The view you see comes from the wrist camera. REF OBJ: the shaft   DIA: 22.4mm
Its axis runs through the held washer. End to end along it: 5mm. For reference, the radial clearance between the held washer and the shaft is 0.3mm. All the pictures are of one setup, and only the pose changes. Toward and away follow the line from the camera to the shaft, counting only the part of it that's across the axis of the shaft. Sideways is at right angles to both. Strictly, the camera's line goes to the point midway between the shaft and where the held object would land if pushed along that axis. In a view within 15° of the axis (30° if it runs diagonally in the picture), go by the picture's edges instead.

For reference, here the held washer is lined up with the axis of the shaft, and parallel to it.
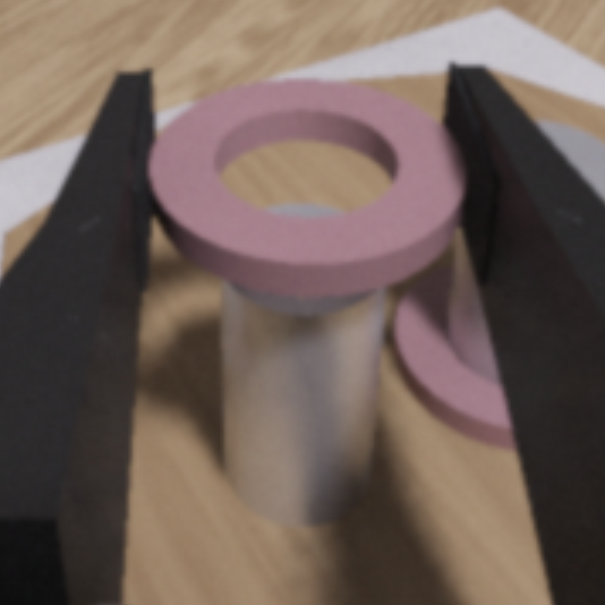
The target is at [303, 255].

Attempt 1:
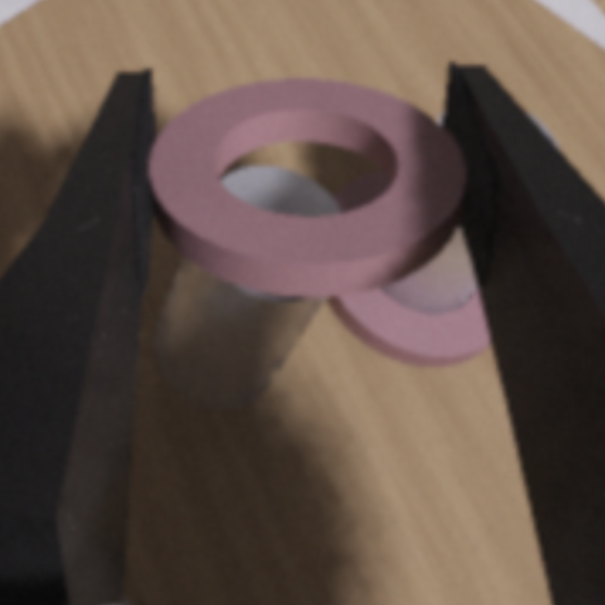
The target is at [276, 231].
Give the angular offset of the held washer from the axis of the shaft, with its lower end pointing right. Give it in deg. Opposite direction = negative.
20.2
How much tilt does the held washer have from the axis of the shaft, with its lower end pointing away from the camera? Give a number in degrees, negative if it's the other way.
-14.0
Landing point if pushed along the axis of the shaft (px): [269, 260]

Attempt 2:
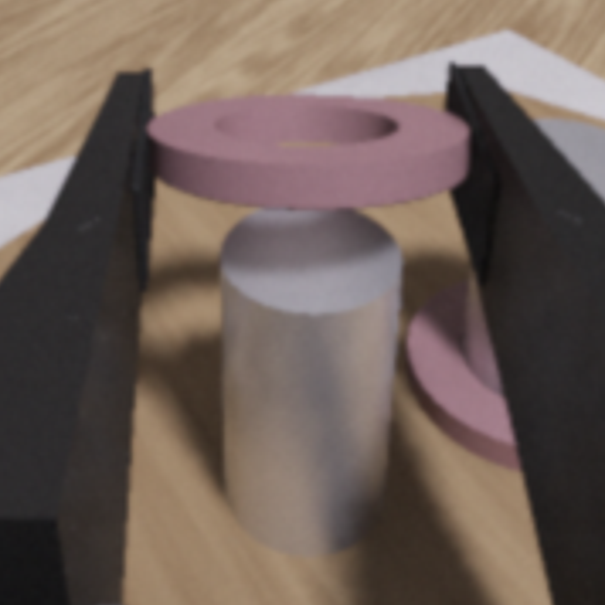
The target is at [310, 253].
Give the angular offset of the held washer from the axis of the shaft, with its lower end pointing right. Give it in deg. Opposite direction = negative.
1.0
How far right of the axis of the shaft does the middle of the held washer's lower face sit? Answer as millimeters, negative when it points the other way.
-0.8
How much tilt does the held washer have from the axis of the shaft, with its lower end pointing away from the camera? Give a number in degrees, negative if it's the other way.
-17.9
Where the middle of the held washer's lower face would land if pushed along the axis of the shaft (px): [304, 221]

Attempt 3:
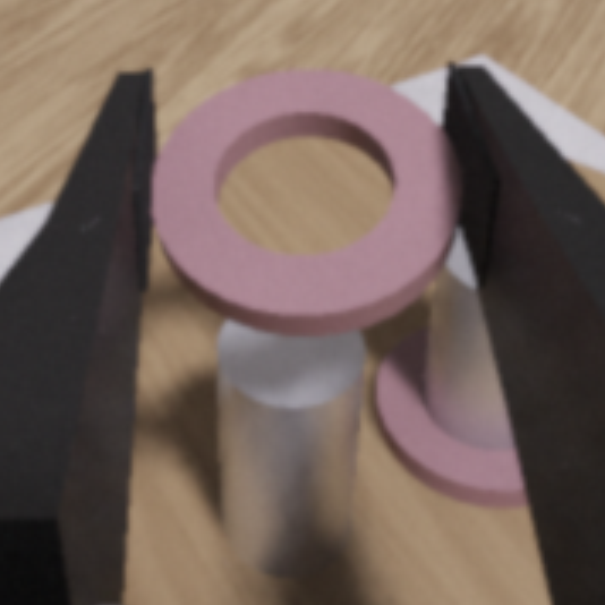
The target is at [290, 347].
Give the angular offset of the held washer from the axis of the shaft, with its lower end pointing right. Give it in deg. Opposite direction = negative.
3.6
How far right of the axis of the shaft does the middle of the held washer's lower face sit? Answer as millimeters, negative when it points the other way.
1.5
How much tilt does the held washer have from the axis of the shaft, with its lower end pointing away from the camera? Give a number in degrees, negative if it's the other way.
13.6
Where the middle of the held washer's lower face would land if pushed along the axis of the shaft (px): [300, 373]

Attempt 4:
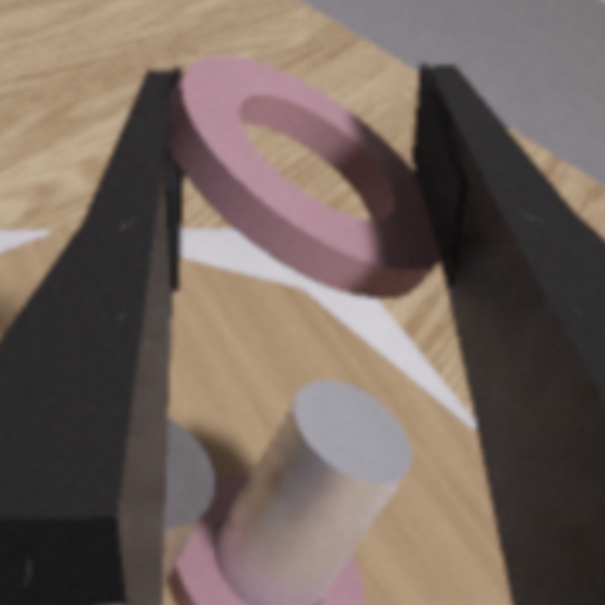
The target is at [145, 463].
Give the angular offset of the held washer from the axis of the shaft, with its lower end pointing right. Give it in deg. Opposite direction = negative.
-8.0
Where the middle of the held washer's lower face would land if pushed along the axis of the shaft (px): [144, 473]

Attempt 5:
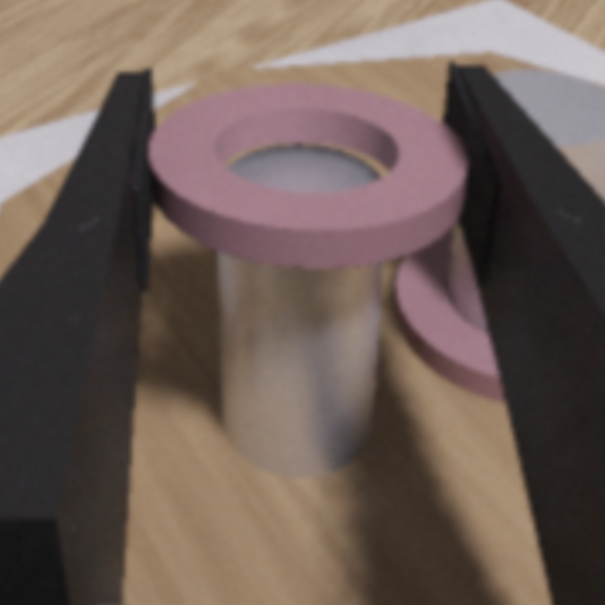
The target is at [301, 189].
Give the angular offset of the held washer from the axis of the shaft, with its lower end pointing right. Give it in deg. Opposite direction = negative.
-0.9
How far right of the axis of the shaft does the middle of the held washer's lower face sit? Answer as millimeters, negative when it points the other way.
0.4
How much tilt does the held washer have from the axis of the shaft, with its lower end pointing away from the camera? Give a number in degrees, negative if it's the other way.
-5.6
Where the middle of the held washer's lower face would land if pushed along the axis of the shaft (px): [304, 202]

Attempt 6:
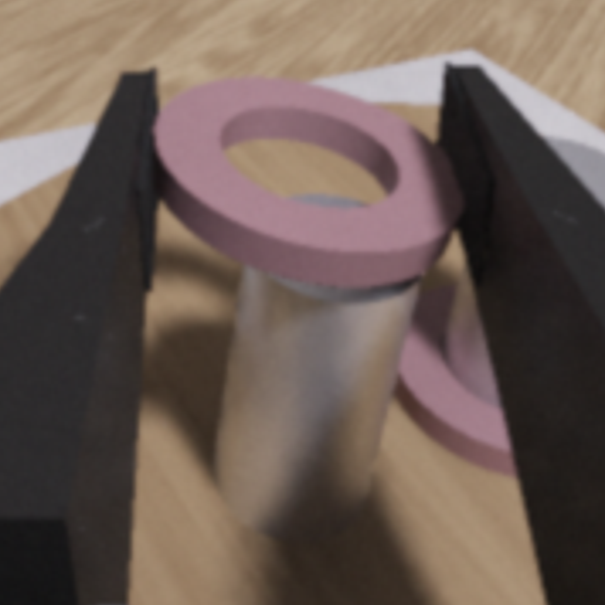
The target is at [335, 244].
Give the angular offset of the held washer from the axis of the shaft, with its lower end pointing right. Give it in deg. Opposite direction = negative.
-4.6
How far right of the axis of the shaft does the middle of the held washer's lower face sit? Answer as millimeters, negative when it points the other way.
-5.6
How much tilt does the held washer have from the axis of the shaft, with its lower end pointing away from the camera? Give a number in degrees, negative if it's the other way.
-1.3
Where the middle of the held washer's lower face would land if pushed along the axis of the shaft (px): [295, 219]

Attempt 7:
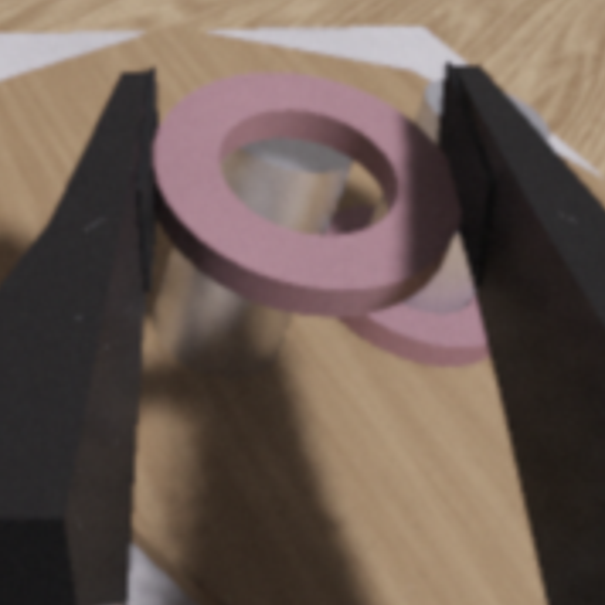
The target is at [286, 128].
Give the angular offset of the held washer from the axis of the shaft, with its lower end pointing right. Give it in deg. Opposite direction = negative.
3.5
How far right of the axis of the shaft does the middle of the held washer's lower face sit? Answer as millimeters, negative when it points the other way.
5.1
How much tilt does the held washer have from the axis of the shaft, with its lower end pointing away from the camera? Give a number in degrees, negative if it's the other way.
9.5
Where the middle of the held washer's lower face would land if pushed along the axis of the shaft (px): [291, 223]
